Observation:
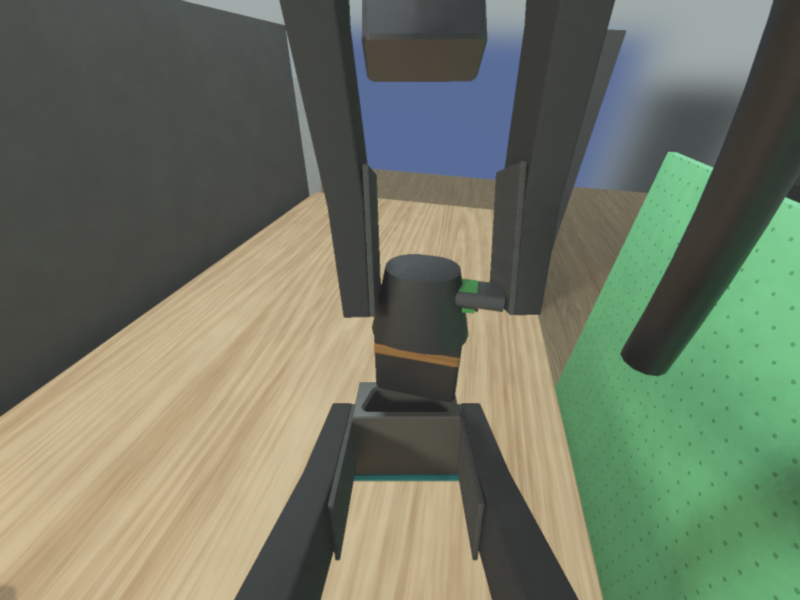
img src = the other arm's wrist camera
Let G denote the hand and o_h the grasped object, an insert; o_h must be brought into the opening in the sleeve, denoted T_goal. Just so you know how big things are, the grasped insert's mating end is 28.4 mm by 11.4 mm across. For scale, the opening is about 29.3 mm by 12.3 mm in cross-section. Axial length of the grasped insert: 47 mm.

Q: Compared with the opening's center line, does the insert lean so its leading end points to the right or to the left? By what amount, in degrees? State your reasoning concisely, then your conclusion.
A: Leading end at [417, 384]
30 mm back along its center line: [420, 316]
If it were straight, that would be at [418, 309]
The difference has a component of 2.0 px to the right
At about 3.1 px/mm, that's 2.0 / 3.1 = 0.6 mm
Its tail end leans asin(0.6 / 30) = 1° that way, so its leading end points to the left
Answer: 1° left
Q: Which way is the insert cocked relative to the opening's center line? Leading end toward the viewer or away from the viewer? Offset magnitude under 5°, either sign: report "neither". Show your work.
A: Leading end at [417, 384]
30 mm back along its center line: [420, 316]
If it were straight, that would be at [418, 309]
The difference has a component of 5.9 px toward the viewer
At about 1.32 px/mm, that's 5.9 / 1.32 = 4.5 mm
Its tail end leans asin(4.5 / 30) = 9° that way, so its leading end points away from the viewer
Answer: Away
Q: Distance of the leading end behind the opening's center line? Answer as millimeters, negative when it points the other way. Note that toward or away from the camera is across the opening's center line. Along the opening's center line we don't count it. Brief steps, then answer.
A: Leading end at [417, 384], opening at [406, 398]
Gap along the axis ≈ 3.7 mm
Pushed straight in, it lands at [416, 392]
Its miss has a component of 6.0 px away from the viewer
Scale that way ≈ 1.81 px/mm
Offset = 6.0 / 1.81 = 3.3 mm
Answer: +3.3
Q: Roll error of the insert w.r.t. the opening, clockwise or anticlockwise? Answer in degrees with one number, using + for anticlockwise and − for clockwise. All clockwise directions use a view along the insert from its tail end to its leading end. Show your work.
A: Across its leading end, its midline runs from [382, 377] to [452, 391]
Matched to the opening, that would run from [381, 383] to [452, 384]
So it's rolled about 14° clockwise
Answer: -14
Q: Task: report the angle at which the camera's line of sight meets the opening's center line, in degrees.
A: 50
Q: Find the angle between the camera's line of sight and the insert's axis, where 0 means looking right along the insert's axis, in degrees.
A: 44
